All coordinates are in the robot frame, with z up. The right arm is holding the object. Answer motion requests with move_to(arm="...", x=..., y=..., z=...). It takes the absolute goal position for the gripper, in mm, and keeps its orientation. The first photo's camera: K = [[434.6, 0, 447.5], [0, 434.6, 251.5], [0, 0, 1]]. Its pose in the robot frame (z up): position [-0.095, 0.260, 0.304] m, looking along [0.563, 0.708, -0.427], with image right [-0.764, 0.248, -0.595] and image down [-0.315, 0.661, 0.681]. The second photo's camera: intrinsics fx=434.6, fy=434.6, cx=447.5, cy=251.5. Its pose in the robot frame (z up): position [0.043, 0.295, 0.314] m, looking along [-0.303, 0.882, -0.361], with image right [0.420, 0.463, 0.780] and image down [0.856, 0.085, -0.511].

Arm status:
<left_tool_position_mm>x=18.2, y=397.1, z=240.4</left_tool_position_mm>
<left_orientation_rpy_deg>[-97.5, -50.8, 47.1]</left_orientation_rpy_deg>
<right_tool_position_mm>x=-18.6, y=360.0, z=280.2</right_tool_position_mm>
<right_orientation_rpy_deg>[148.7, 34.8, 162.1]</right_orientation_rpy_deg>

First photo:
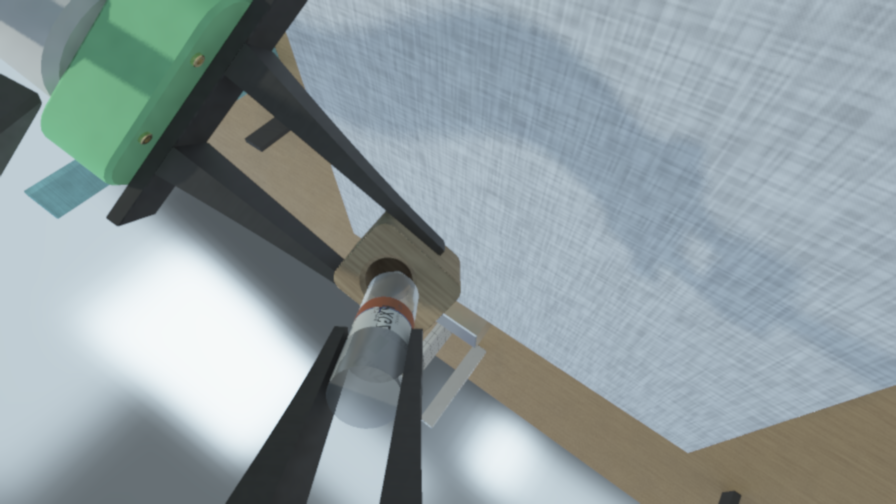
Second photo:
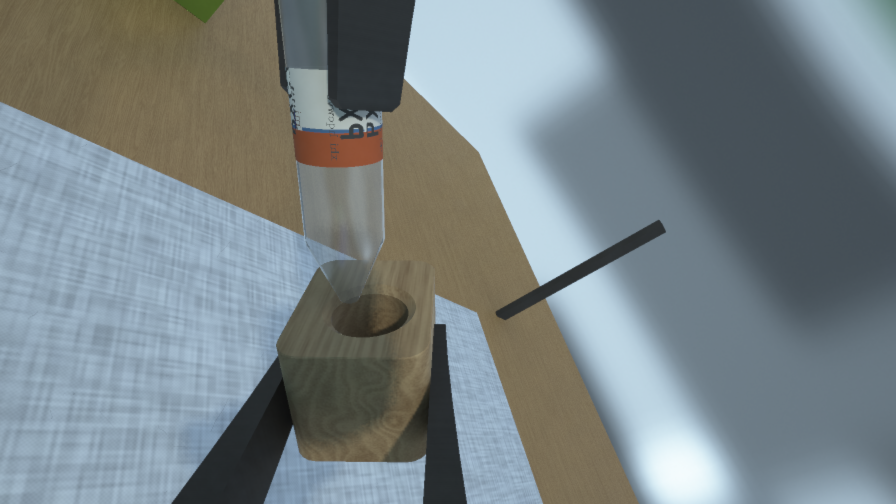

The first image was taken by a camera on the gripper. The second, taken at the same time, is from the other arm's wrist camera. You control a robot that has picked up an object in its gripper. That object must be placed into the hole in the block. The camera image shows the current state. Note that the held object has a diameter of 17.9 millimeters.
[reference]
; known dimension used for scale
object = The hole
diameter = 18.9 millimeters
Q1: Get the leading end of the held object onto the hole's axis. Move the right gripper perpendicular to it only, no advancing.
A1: move_to(arm="right", x=-15.7, y=361.5, z=284.1)

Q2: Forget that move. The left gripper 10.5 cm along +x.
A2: move_to(arm="left", x=123.2, y=397.1, z=240.4)
